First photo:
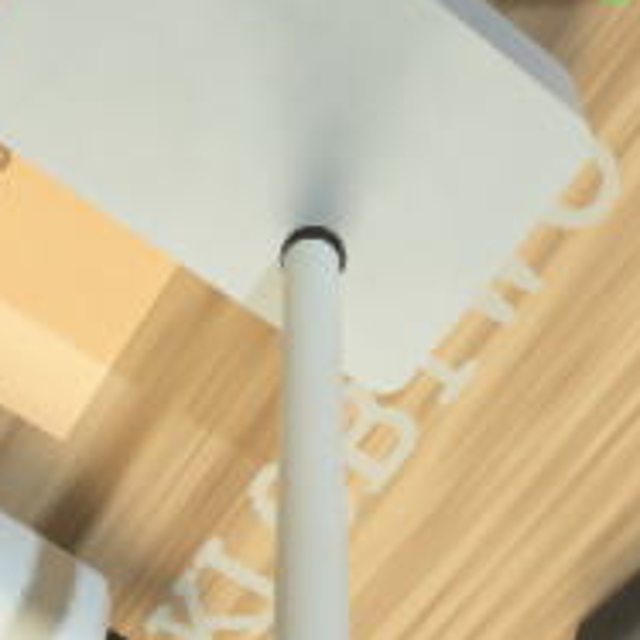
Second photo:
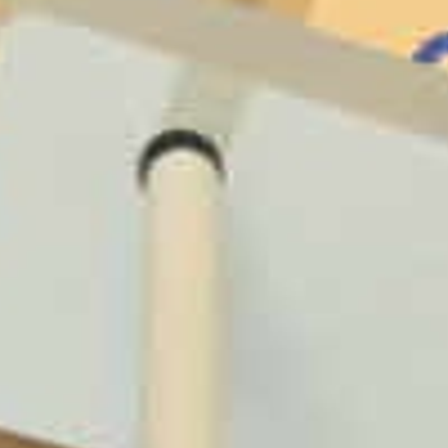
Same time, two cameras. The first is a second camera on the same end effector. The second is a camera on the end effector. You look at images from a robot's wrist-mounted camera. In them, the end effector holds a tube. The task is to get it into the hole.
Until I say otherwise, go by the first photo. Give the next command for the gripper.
It's lined up and straight, so guide it straight in.
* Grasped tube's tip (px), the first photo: [311, 266]
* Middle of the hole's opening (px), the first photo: [313, 258]
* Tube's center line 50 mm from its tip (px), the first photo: [311, 485]
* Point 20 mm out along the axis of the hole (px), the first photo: [313, 333]
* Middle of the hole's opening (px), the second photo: [180, 171]
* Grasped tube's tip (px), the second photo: [182, 185]
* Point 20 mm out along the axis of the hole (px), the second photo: [179, 272]
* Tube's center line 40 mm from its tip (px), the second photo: [181, 409]
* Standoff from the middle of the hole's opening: 2.6 mm
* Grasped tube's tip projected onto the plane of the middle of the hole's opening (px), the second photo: [183, 173]
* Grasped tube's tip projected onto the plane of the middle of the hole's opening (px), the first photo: [311, 257]
